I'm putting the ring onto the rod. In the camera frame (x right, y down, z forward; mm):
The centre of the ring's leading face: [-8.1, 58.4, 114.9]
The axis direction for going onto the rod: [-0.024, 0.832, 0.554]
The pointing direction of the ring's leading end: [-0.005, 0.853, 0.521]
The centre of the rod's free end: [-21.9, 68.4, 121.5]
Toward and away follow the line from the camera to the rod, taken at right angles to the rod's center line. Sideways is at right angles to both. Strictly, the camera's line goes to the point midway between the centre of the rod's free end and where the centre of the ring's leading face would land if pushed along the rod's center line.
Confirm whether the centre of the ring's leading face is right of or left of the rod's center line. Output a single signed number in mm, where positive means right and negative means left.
+13.3

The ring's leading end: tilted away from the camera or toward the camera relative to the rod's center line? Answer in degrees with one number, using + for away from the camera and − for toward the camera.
-2

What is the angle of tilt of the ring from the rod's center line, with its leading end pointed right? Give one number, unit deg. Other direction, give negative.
+1
